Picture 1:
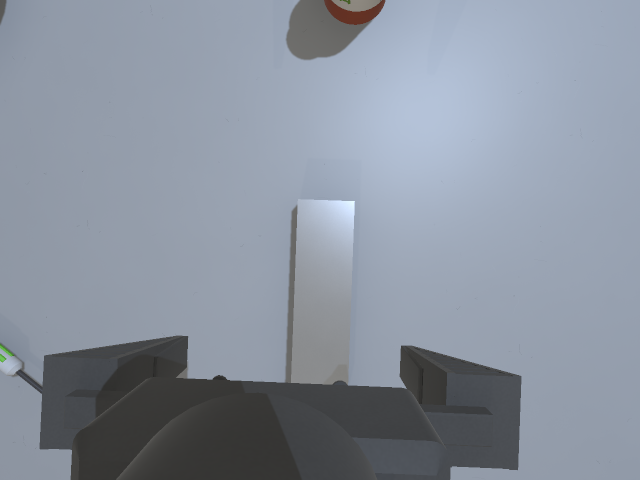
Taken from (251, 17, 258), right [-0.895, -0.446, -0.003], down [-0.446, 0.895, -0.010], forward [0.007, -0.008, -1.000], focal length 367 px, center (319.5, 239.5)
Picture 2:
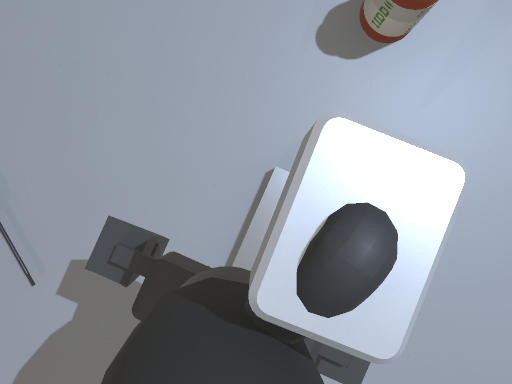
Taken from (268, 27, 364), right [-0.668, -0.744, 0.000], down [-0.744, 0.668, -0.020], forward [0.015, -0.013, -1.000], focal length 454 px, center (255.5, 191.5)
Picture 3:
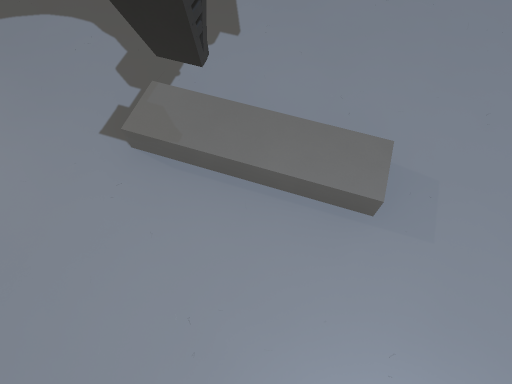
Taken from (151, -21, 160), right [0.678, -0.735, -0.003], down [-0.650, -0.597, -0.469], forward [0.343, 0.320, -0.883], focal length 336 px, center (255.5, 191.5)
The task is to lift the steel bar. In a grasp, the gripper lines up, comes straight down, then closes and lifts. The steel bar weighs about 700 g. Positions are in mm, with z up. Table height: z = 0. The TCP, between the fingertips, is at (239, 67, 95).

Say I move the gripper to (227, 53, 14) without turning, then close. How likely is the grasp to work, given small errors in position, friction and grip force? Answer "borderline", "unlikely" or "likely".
likely

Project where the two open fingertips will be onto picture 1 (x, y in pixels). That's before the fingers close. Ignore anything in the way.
(257, 305) and (399, 311)
